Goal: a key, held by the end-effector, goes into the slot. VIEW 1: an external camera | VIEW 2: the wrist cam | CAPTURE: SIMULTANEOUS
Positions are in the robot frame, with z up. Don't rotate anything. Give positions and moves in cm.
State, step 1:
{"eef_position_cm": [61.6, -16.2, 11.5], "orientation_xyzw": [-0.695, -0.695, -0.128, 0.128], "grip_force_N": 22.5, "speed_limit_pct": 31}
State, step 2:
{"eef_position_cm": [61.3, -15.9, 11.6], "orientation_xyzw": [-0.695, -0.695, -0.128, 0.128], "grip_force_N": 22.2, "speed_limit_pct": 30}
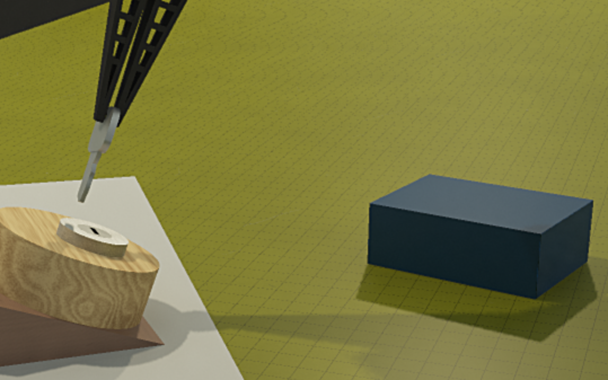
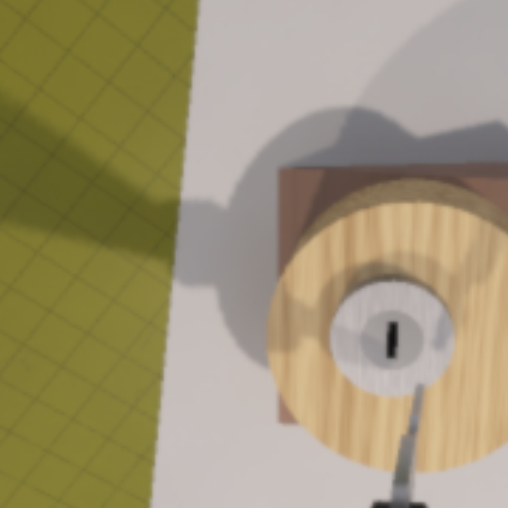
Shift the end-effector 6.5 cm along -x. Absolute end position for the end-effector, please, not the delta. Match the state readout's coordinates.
[54.8, -15.9, 11.6]
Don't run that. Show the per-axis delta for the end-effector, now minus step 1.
[-0.3, 0.3, 0.1]
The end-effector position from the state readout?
[61.3, -15.9, 11.6]
